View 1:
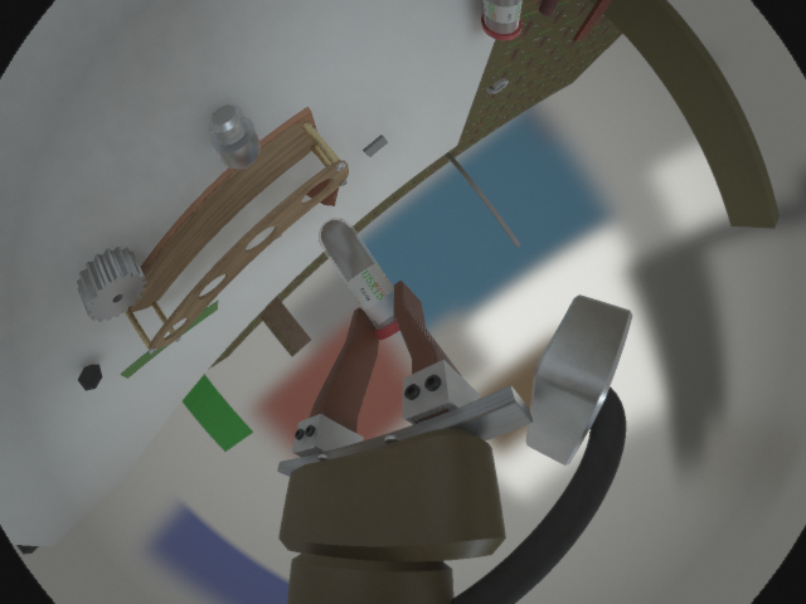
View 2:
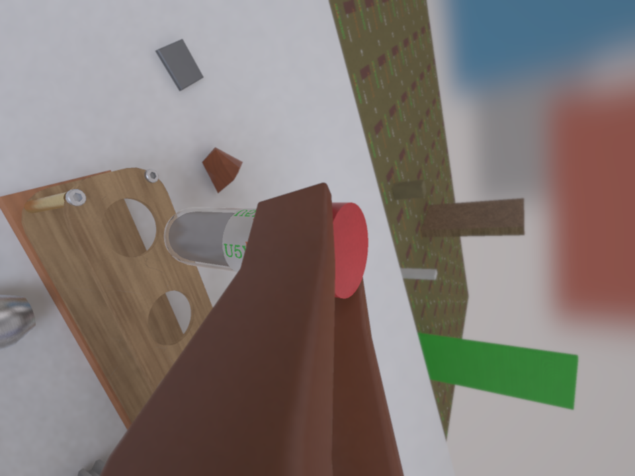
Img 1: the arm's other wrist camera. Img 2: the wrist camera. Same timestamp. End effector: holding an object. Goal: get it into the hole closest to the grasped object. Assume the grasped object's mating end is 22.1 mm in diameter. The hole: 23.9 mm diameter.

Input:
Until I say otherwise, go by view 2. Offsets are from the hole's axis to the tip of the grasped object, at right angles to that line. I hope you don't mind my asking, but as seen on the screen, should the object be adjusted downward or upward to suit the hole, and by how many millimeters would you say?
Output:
Upward, 4 mm

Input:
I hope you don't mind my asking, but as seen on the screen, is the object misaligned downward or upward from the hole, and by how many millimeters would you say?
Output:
Downward, 4 mm

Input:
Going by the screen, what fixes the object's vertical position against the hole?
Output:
Bring it higher

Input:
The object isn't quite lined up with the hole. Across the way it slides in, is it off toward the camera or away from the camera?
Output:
away

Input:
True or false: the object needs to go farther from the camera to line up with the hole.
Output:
False

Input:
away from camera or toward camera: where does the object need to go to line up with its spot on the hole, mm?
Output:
toward camera, 7 mm

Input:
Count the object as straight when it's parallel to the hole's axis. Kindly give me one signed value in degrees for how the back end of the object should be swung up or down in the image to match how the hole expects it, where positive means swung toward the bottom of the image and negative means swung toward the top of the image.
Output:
-6°

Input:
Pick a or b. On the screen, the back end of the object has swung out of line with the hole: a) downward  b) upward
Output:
a

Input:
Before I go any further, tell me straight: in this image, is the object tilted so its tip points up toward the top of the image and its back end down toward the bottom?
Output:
Yes

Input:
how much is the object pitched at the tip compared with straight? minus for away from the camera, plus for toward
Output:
-3°
